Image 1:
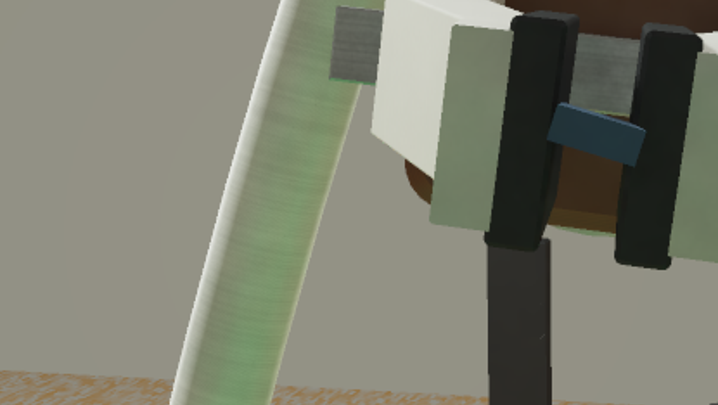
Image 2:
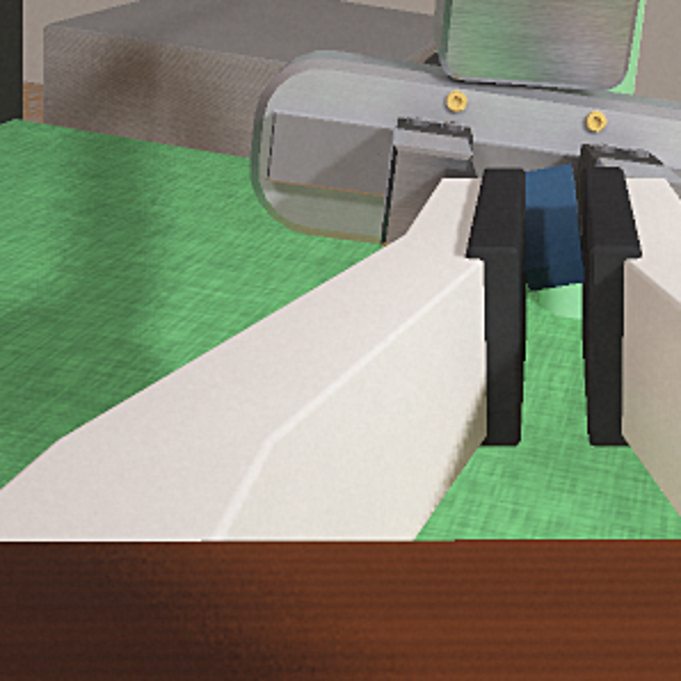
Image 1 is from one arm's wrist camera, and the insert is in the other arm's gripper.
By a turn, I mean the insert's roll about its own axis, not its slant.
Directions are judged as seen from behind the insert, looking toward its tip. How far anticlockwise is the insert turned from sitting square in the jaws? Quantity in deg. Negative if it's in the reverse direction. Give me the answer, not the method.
10
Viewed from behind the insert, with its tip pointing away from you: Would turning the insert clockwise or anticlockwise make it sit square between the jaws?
clockwise
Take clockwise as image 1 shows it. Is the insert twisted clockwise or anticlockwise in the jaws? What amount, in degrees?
clockwise, 10°
